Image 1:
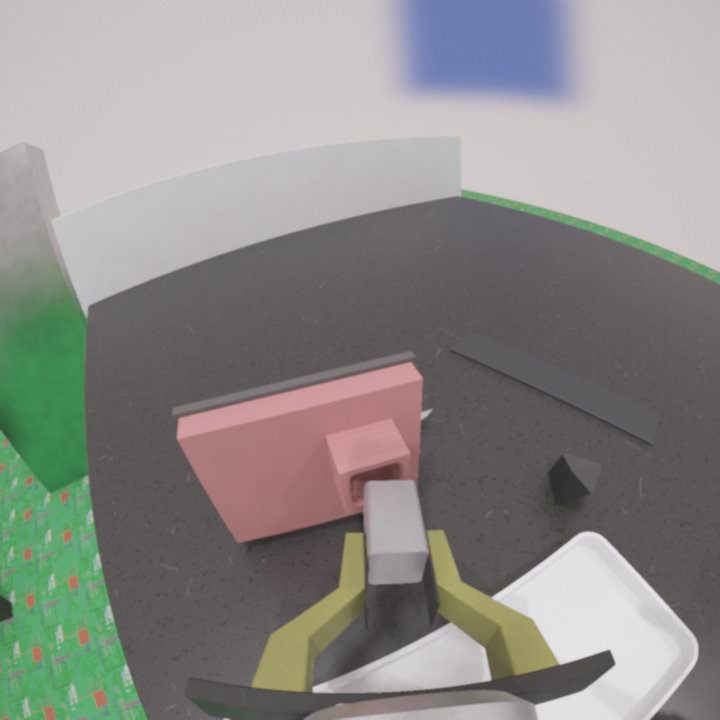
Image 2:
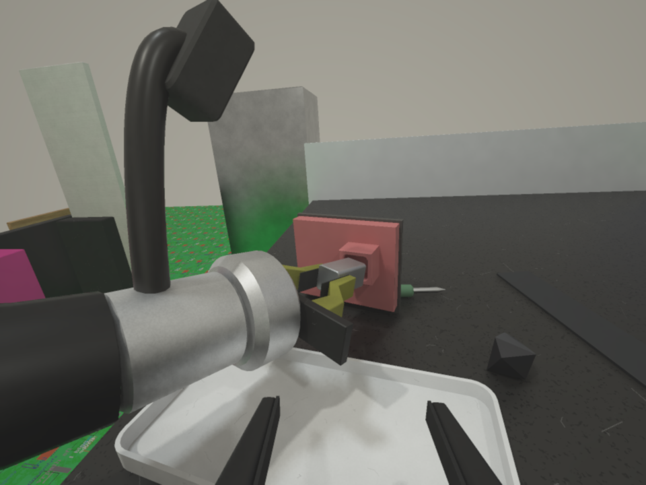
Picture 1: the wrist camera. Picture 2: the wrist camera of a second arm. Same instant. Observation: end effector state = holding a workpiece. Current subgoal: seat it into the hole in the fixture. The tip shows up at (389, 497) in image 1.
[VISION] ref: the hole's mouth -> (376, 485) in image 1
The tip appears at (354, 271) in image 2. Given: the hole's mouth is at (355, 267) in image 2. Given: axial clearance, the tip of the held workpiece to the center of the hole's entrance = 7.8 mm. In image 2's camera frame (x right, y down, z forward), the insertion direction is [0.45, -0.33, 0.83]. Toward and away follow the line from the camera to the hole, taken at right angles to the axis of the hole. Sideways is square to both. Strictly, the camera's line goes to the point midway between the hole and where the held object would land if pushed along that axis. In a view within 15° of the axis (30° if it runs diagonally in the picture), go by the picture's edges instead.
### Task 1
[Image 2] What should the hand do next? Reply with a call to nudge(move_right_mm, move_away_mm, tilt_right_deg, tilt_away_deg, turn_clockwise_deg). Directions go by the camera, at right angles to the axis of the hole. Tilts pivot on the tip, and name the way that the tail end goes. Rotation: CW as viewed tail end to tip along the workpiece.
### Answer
nudge(-2.0, 1.8, 18, -1, -6)
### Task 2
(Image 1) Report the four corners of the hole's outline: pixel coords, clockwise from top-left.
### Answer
(349, 477), (400, 462), (400, 492), (354, 506)
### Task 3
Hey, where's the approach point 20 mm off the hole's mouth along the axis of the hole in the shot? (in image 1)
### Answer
(393, 524)
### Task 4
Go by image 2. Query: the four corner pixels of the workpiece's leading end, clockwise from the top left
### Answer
(347, 257), (366, 264), (362, 286), (344, 278)
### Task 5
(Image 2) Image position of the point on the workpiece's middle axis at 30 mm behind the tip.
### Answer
(331, 279)
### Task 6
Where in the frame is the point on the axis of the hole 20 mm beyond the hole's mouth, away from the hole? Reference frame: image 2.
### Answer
(346, 277)
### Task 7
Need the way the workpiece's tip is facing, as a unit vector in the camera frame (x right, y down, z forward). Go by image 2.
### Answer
[0.67, -0.11, 0.74]
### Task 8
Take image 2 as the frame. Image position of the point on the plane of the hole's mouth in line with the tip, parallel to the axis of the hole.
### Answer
(358, 268)
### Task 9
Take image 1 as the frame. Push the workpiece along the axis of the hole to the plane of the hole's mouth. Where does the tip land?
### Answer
(382, 483)
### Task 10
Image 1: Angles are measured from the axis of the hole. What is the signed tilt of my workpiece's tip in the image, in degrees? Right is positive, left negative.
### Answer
12.1°
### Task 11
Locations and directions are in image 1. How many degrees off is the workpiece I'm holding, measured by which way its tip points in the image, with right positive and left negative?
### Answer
12.1°
